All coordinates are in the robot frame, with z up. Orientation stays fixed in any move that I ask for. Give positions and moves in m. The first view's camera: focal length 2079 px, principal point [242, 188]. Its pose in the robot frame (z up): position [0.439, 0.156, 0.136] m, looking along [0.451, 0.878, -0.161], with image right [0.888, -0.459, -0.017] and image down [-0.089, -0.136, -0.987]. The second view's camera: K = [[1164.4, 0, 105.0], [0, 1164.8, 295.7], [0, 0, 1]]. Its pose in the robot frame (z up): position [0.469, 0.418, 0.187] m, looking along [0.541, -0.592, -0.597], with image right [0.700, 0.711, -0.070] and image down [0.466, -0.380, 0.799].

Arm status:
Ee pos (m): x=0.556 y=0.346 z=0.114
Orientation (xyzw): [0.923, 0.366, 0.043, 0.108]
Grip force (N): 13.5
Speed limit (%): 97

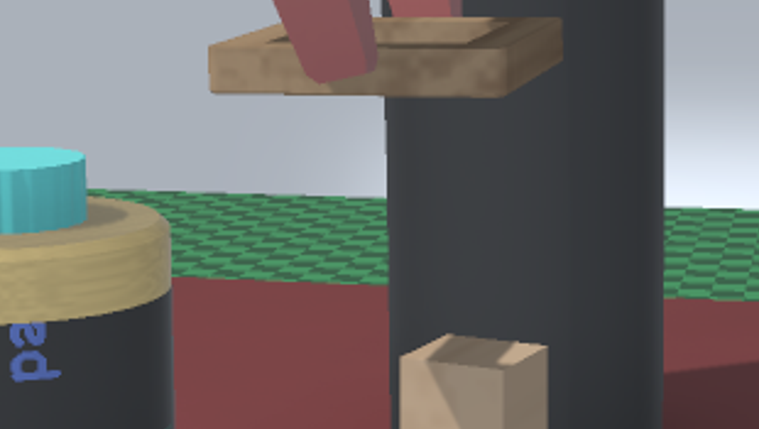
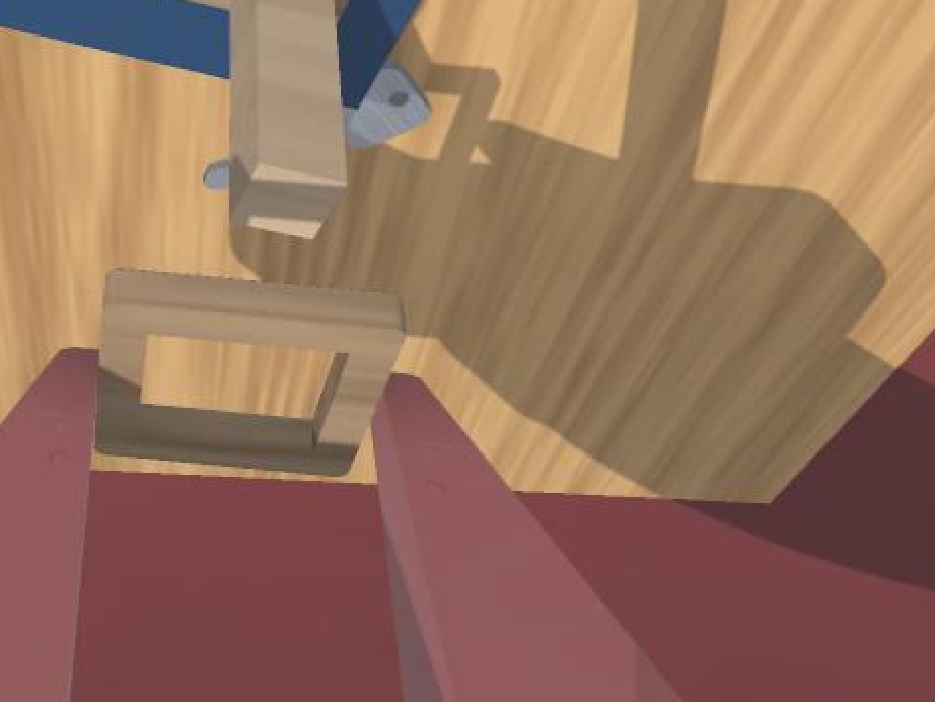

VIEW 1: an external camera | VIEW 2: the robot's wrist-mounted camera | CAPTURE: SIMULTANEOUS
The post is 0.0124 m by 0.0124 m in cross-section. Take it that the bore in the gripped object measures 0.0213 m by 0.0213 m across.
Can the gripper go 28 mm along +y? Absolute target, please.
x=0.556 y=0.374 z=0.114

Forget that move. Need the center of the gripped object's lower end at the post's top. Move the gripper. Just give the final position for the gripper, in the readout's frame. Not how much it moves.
x=0.567 y=0.346 z=0.082

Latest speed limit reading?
97%
